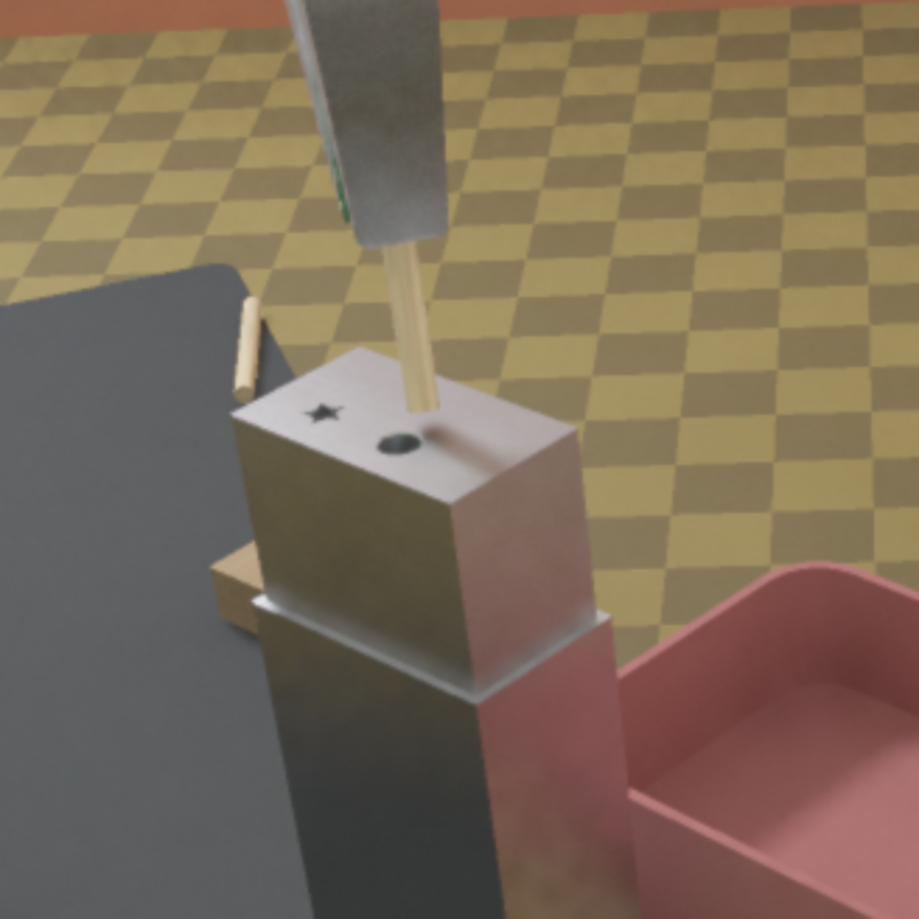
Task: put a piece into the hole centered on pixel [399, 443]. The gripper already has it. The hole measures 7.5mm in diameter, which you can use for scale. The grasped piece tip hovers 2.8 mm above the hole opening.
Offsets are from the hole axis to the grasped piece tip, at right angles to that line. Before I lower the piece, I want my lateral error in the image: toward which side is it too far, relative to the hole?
The right.
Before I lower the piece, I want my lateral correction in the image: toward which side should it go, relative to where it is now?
The left.
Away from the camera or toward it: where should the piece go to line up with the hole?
Toward it
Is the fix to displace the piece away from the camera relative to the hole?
No
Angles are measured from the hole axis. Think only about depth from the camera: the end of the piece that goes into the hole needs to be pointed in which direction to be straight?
Away from the camera
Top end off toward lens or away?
away
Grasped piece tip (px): (423, 410)
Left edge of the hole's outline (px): (376, 446)
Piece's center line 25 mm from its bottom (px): (401, 259)
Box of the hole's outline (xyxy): [376, 432, 421, 454]
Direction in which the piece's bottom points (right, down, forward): [0.11, 0.95, 0.28]
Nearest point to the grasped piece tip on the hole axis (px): (397, 428)
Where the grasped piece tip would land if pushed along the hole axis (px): (425, 425)
